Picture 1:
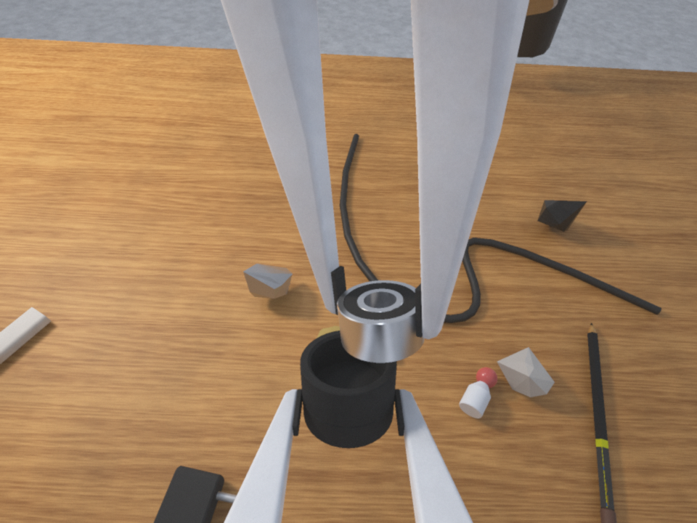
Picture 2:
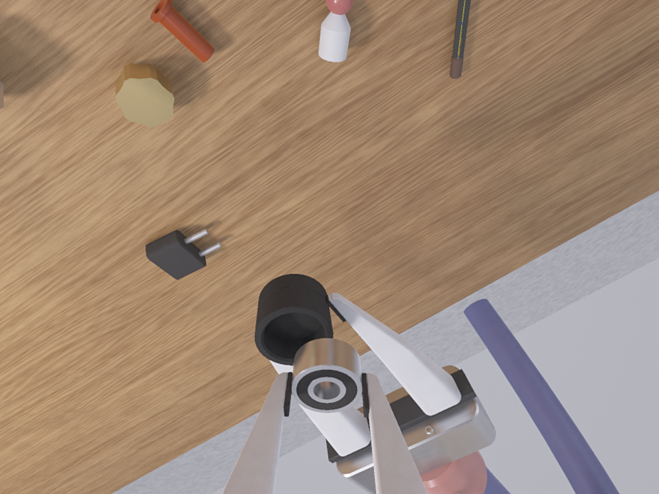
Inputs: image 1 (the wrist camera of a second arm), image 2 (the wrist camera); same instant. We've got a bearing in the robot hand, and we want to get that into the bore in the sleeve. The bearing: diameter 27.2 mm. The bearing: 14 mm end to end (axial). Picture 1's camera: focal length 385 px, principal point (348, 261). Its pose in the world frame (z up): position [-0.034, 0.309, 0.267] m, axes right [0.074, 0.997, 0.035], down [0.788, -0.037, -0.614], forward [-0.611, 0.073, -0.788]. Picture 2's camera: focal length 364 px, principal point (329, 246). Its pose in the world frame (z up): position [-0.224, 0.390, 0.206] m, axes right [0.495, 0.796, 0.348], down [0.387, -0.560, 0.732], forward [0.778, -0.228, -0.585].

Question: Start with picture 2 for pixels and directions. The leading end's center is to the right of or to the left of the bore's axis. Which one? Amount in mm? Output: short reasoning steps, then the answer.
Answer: Leading end at (327, 362), bore at (294, 338)
Gap along the axis ≈ 15.4 mm
Pushed straight in, it lands at (323, 336)
Its miss has a component of 29.6 px to the right
Scale that way ≈ 2.25 px/mm
Offset = 29.6 / 2.25 = 13.2 mm
=> right, 13.2 mm
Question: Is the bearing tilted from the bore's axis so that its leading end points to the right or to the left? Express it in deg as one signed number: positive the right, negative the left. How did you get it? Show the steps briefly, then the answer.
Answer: Leading end at (327, 362)
10 mm back along its center line: (326, 382)
If it were straight, that would be at (329, 382)
The difference has a component of 2.7 px to the left
At about 2.59 px/mm, that's 2.7 / 2.59 = 1.0 mm
Its rear end leans asin(1.0 / 10) = 6° that way, so its leading end points to the right
=> 6
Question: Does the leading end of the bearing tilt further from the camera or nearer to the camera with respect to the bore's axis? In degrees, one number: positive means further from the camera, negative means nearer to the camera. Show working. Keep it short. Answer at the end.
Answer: Leading end at (327, 362)
10 mm back along its center line: (326, 382)
If it were straight, that would be at (329, 382)
The difference has a component of 0.1 px further from the camera
At about 1.76 px/mm, that's 0.1 / 1.76 = 0.1 mm
Its rear end leans asin(0.1 / 10) = 1° that way, so its leading end points nearer to the camera
=> -1
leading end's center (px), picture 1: (382, 335)
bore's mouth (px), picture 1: (348, 358)
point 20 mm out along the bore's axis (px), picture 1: (348, 312)
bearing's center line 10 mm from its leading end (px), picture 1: (380, 309)
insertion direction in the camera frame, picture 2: [-0.10, -0.49, 0.86]
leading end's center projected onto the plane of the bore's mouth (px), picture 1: (380, 371)
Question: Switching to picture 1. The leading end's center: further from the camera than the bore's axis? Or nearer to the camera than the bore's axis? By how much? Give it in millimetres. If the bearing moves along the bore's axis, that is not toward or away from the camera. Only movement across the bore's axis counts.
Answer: nearer, 6.4 mm
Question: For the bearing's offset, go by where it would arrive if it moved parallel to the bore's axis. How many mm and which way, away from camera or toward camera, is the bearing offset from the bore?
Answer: 6.4 mm toward the camera.
